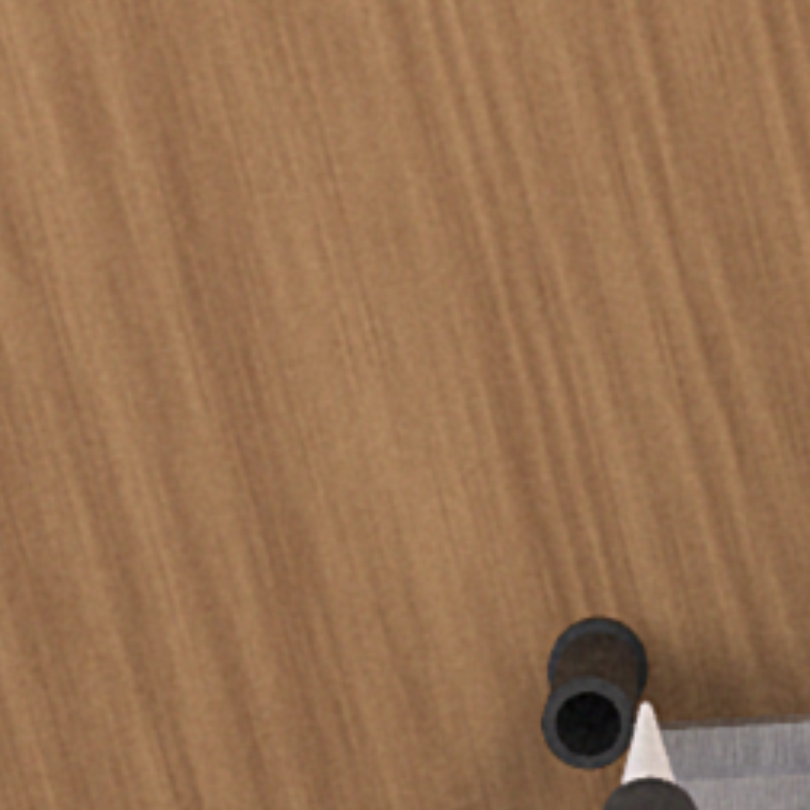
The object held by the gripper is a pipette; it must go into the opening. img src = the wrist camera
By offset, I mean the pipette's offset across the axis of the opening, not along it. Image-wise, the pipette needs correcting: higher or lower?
Lower

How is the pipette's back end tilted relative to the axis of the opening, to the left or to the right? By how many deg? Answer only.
1 degree right

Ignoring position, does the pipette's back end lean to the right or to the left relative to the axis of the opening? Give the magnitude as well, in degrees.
1 degree right

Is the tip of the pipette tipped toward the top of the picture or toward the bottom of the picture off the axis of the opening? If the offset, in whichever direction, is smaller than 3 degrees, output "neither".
up
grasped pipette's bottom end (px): (646, 708)
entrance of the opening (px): (588, 724)
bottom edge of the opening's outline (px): (588, 756)
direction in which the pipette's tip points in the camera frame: [0.01, -0.20, 0.98]
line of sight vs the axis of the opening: 15 degrees

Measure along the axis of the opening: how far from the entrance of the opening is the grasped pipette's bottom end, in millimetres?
Can't tell exactly when looking along the axis: roughly 2 to 25 mm. A look from the side would help.
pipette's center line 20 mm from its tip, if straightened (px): (645, 745)
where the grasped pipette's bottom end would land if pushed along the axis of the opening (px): (646, 682)
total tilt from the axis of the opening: 6 degrees
